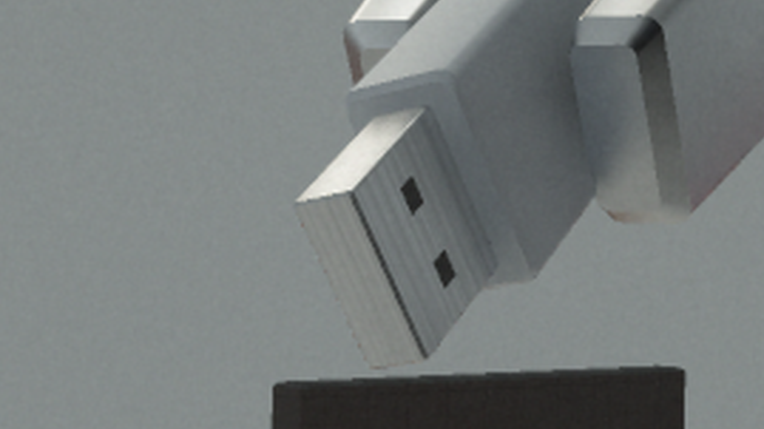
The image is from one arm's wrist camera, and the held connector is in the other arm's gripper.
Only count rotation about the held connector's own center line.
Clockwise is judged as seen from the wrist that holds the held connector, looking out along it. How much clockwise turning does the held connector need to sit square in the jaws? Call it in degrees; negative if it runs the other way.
-12
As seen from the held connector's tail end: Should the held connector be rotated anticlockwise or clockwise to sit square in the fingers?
Anticlockwise
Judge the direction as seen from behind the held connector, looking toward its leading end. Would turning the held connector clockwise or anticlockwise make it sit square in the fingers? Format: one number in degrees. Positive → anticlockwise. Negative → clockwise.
12
